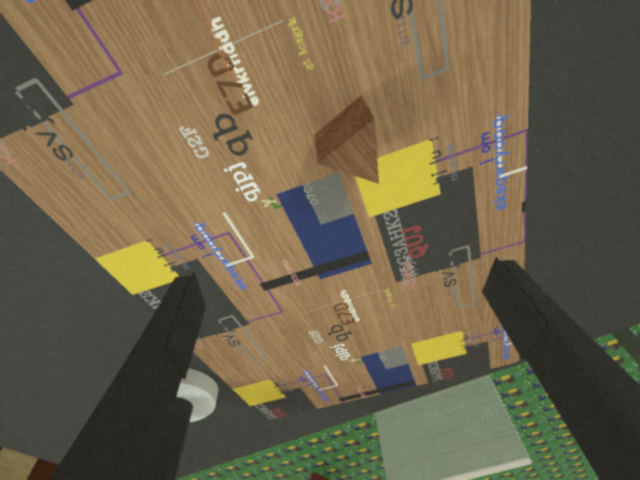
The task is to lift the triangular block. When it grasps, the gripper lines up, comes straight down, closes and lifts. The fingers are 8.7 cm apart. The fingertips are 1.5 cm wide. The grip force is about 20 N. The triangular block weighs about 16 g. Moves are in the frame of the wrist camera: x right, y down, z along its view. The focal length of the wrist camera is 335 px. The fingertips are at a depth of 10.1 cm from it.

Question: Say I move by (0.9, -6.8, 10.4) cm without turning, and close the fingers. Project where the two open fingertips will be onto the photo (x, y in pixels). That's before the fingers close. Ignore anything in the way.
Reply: (275, 152) and (417, 147)

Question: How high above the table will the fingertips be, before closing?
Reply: 1.8 cm

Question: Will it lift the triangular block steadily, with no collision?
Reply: Yes.
